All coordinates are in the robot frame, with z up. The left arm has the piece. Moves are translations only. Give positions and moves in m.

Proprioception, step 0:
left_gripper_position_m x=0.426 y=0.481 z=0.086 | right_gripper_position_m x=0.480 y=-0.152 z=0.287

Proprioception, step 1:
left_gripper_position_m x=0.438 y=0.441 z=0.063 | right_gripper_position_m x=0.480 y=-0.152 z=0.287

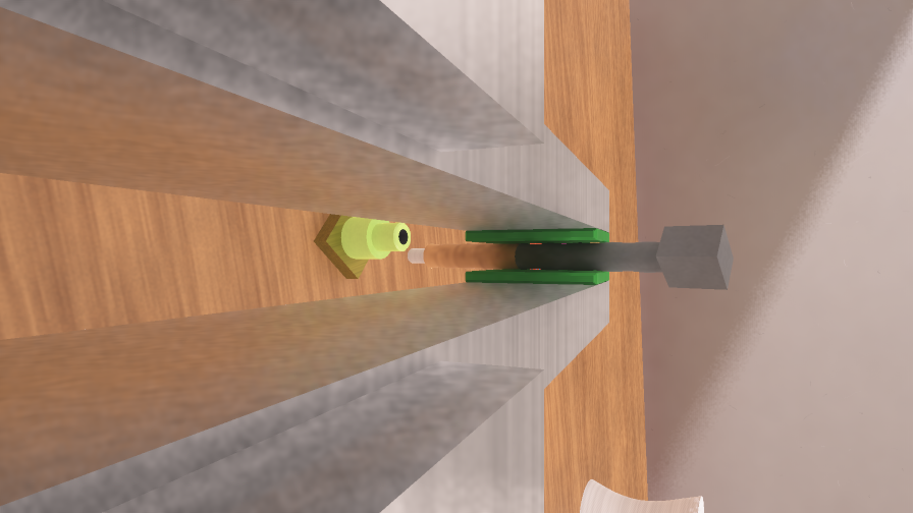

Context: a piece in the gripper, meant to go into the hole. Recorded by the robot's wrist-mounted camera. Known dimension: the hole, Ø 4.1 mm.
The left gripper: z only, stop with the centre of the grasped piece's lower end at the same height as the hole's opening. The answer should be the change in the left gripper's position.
x=0.000 y=0.000 z=-0.005
